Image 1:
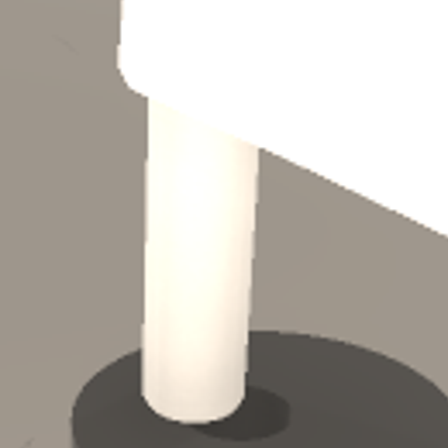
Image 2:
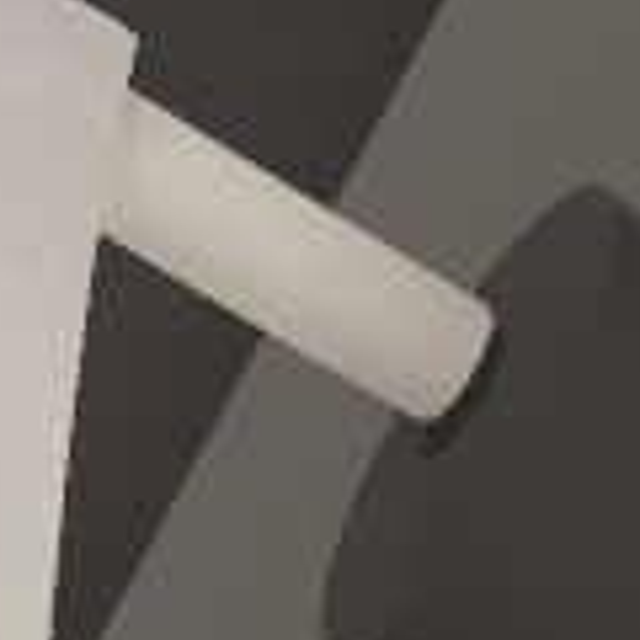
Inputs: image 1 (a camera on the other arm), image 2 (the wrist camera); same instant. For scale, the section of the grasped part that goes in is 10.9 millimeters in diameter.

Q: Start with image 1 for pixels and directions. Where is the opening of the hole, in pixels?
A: [237, 412]
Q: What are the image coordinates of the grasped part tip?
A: [192, 399]
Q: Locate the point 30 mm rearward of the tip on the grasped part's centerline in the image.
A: [203, 129]
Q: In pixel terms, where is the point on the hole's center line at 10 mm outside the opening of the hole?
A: [242, 327]
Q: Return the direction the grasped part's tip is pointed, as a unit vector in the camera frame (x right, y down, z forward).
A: [-0.01, 0.81, 0.58]
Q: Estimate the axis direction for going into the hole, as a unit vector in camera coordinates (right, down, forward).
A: [-0.01, 0.81, 0.58]
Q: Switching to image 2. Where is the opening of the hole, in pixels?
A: [461, 394]
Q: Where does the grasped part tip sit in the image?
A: [459, 366]
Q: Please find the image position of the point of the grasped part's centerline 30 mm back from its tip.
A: [141, 176]
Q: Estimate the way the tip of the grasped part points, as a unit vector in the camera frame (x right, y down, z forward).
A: [0.84, 0.52, 0.12]
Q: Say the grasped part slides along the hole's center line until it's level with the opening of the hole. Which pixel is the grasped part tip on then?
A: [461, 367]
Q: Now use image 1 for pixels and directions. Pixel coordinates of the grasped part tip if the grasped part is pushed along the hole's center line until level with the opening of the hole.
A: [192, 400]
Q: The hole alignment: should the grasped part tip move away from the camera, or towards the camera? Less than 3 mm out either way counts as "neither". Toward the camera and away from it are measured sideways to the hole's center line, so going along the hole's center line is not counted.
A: neither
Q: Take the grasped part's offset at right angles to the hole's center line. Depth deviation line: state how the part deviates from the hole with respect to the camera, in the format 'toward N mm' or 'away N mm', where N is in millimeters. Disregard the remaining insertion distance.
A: away 2.1 mm
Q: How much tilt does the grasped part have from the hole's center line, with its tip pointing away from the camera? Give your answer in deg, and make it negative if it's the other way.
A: 0
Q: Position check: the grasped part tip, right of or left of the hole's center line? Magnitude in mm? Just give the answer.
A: left, 4.8 mm
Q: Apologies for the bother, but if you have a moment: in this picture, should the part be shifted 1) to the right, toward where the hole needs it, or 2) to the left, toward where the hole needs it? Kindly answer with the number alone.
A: 1
